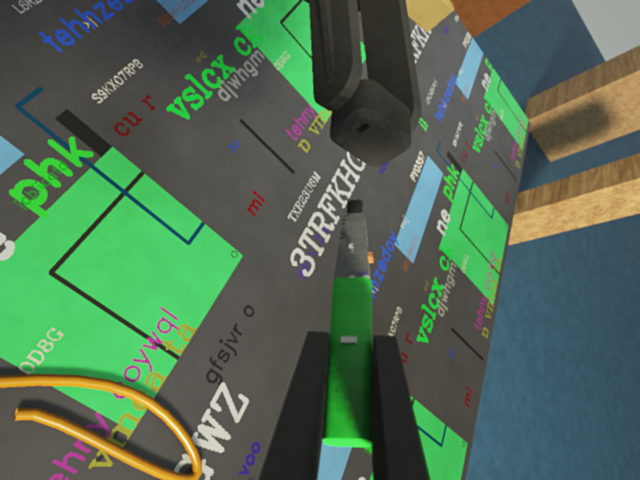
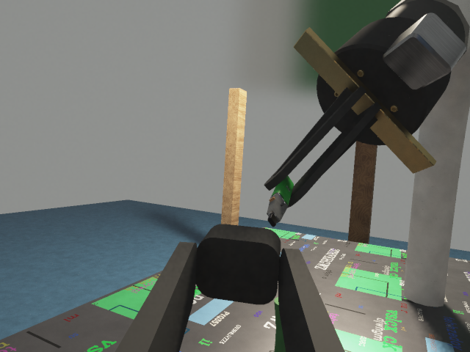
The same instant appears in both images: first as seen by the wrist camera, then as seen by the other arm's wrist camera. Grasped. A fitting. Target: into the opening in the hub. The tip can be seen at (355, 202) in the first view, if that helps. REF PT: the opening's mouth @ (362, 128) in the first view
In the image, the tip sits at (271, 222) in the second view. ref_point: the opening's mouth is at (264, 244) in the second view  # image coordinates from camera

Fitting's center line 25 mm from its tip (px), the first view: (352, 272)
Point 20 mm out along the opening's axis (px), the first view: (361, 175)
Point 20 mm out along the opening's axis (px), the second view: (268, 226)
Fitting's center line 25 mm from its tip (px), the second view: (278, 203)
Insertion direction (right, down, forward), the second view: [-0.17, 0.16, -0.97]
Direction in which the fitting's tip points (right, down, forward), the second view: [-0.25, 0.25, -0.94]
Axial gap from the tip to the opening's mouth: 29.8 mm
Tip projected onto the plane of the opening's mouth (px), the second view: (266, 247)
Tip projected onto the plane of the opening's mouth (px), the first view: (358, 128)
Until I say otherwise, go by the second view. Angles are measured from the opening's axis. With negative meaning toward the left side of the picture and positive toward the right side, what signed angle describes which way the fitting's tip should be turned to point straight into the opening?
+3°
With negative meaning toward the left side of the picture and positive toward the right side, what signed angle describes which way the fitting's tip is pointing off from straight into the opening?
-3°
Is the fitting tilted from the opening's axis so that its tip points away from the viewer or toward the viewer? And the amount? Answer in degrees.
6° away
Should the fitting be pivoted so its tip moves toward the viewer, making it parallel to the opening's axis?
Yes
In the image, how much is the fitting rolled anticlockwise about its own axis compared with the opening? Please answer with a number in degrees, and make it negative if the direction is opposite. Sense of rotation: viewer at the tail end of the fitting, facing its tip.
-39
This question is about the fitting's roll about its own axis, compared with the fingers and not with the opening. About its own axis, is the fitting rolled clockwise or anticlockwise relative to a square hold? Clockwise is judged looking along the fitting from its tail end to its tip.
Anticlockwise
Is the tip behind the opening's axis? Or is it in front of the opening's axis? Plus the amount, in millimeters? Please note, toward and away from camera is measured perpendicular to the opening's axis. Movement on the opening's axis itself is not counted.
1.1 mm behind
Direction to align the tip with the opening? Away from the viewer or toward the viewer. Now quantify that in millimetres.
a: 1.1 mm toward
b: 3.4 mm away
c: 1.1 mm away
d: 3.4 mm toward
a
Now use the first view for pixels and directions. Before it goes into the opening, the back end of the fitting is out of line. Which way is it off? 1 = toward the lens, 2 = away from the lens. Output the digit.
1
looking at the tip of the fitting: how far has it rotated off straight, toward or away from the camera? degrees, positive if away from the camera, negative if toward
+7°
